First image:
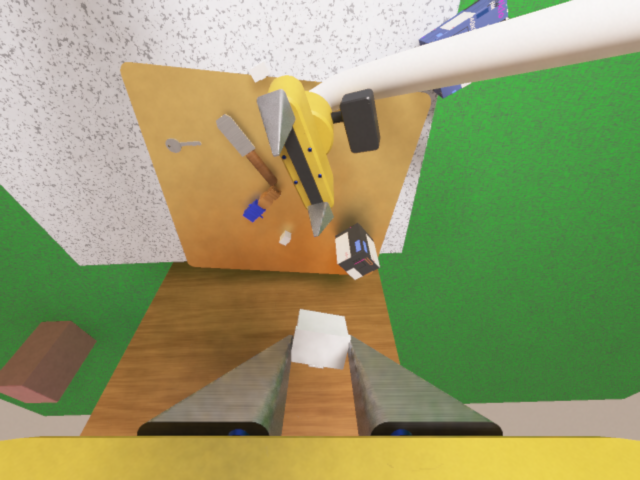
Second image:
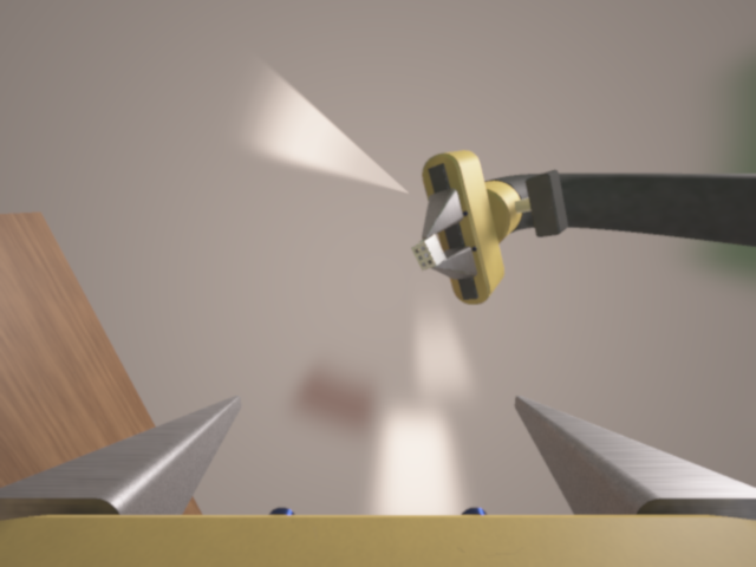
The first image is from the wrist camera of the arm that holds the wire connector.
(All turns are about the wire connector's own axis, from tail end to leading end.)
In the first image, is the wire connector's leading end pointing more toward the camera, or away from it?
Away
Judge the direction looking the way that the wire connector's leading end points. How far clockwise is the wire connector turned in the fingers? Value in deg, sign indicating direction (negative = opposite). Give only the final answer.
11
